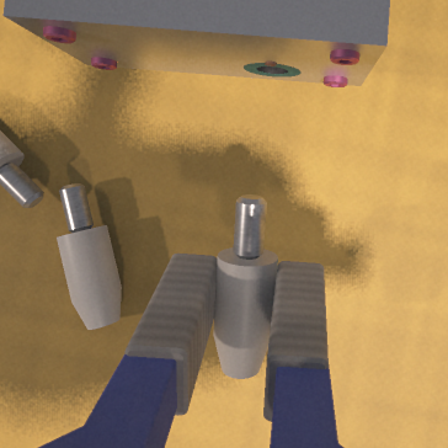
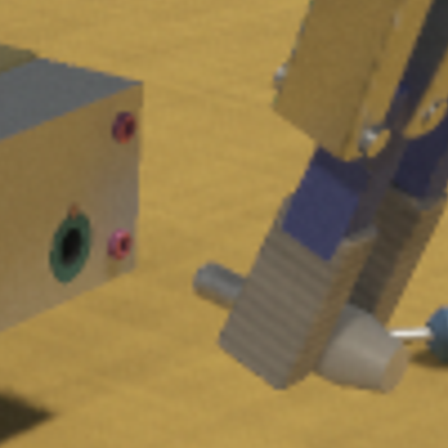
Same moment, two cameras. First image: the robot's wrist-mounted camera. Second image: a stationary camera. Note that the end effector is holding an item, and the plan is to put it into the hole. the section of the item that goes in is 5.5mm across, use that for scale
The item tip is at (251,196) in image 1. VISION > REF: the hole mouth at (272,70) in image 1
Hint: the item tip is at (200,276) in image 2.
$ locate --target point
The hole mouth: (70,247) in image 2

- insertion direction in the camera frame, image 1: [0.07, -1.00, 0.04]
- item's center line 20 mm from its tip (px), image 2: (317,332)
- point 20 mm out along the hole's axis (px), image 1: (263,178)
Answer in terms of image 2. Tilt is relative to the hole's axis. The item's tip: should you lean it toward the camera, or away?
away
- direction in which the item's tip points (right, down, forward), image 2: [-0.83, -0.41, 0.39]
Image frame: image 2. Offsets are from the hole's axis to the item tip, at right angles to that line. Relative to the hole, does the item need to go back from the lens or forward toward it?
Back from the lens, 2.2 mm.
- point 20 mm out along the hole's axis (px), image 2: (187,278)
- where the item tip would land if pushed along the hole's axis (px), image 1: (262,67)
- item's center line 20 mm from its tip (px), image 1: (245,302)
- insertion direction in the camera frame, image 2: [-0.85, -0.24, 0.46]
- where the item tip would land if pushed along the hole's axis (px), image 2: (64,240)
